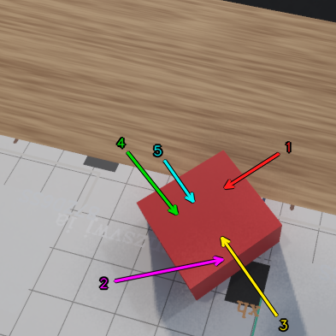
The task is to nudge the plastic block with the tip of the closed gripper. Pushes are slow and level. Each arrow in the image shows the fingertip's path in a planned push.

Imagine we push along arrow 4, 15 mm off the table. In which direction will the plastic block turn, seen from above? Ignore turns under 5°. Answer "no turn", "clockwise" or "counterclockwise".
counterclockwise

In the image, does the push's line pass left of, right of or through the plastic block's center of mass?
Left of it

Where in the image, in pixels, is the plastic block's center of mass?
(210, 222)

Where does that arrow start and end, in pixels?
From (128, 152) to (176, 213)
